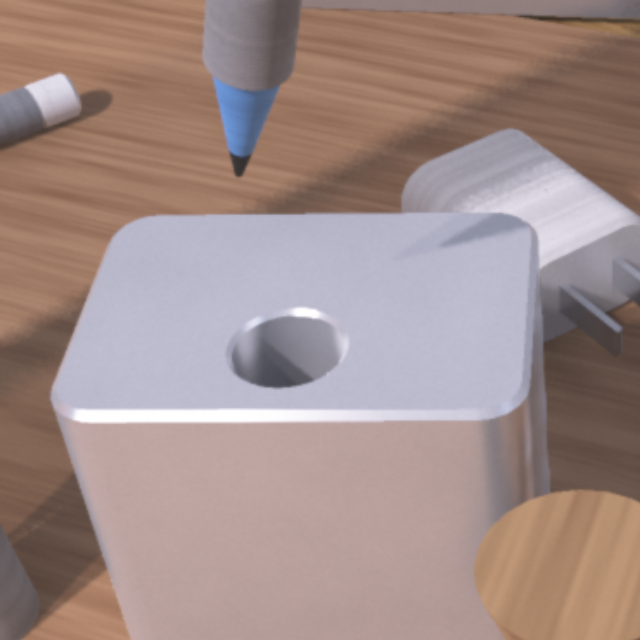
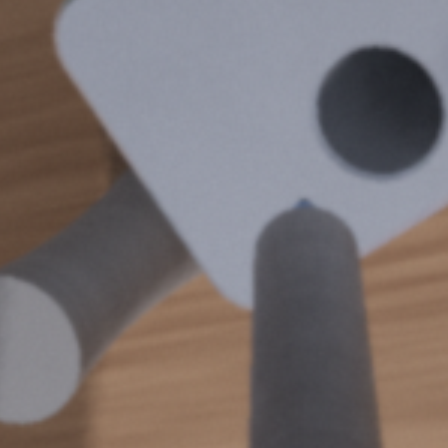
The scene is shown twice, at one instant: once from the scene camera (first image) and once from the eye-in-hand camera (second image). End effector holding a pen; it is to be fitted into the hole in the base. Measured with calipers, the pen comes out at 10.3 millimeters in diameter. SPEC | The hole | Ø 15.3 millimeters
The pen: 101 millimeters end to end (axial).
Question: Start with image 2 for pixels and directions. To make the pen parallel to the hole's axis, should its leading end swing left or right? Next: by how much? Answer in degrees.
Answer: Right, 18°

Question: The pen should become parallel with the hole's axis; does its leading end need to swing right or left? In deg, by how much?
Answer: Right, 18°

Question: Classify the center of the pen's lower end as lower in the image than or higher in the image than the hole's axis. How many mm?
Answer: Lower, 2.5 mm

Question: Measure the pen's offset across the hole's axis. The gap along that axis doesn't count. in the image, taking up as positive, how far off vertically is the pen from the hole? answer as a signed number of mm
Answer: -2.5 mm
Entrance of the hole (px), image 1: (287, 347)
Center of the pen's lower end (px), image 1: (238, 174)
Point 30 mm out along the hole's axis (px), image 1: (252, 161)
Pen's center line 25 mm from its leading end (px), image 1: (252, 14)
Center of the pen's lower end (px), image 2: (303, 202)
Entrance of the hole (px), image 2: (377, 112)
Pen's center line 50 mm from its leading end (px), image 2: (311, 373)
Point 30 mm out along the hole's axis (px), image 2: (302, 181)
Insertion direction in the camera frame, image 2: [0.31, -0.37, 0.87]
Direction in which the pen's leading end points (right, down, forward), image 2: [0.01, -0.38, 0.92]
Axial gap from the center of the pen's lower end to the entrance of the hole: 29.5 mm
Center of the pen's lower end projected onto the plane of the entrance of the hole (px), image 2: (377, 132)
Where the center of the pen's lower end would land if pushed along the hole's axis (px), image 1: (274, 356)
